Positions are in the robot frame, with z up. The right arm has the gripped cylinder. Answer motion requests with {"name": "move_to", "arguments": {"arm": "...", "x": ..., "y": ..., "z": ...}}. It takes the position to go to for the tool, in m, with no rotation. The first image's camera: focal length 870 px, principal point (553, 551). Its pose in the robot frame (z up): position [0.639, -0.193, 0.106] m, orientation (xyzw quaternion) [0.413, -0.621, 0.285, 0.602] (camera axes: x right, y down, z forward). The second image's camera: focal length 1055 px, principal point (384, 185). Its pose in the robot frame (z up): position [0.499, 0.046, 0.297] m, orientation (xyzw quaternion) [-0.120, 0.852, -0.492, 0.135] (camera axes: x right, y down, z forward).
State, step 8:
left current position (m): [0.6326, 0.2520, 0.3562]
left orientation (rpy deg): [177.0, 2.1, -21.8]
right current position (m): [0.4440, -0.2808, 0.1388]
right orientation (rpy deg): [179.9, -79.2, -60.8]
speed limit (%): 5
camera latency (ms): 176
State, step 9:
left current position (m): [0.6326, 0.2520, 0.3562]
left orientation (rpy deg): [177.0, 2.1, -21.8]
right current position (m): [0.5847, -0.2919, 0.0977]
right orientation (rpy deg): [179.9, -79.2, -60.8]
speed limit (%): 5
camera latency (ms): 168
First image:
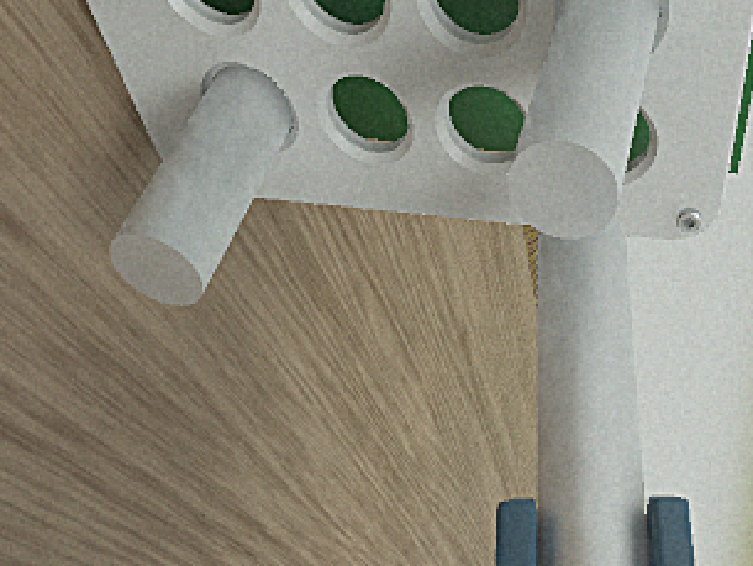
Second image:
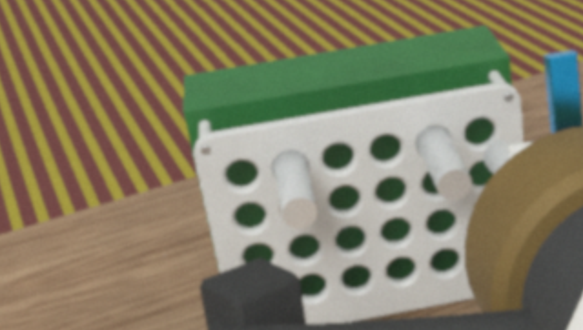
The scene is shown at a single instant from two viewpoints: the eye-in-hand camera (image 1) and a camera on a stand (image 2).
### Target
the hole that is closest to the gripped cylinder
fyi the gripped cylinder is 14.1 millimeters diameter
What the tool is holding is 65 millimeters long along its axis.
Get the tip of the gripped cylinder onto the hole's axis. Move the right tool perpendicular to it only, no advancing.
{"name": "move_to", "arguments": {"arm": "right", "x": 0.5872, "y": -0.2905, "z": 0.0984}}
